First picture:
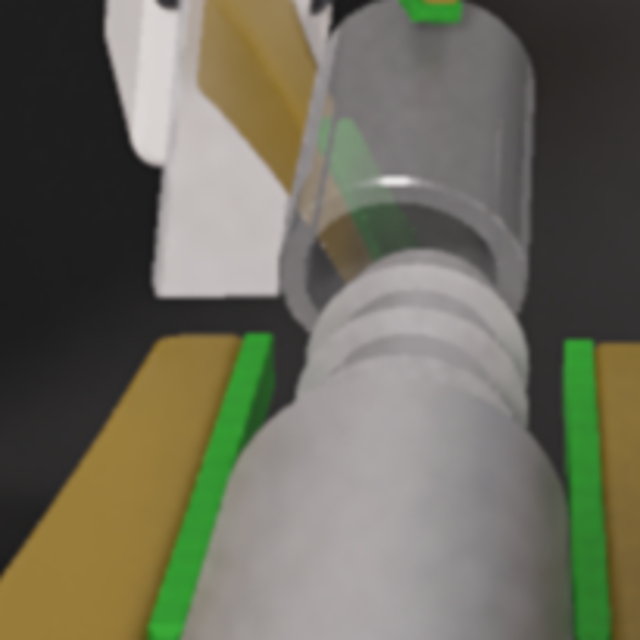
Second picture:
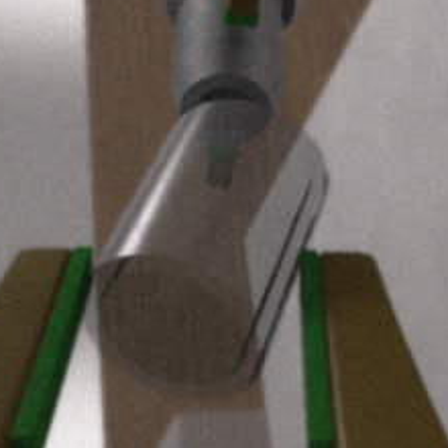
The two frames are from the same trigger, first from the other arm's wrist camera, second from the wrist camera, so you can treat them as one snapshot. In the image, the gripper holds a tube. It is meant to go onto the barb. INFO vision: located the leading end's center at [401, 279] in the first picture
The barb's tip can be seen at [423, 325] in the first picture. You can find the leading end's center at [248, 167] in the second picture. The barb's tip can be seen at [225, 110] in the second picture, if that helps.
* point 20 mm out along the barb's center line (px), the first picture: [437, 214]
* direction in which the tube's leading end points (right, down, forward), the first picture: [-0.02, 0.52, -0.86]
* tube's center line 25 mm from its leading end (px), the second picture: [176, 319]
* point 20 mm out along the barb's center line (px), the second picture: [221, 218]
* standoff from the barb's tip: 13 mm
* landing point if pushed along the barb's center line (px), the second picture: [249, 97]
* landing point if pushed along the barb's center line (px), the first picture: [388, 359]
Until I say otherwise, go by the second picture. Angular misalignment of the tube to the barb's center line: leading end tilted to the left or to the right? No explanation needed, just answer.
right
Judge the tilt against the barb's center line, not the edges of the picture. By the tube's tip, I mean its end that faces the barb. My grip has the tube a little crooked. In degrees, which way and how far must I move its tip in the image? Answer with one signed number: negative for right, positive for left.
16°
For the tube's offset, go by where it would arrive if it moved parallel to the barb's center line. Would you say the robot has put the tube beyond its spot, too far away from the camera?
No
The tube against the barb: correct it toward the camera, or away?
away
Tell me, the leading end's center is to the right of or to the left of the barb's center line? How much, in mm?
right, 3 mm
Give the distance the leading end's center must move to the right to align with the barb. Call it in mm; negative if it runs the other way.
-3
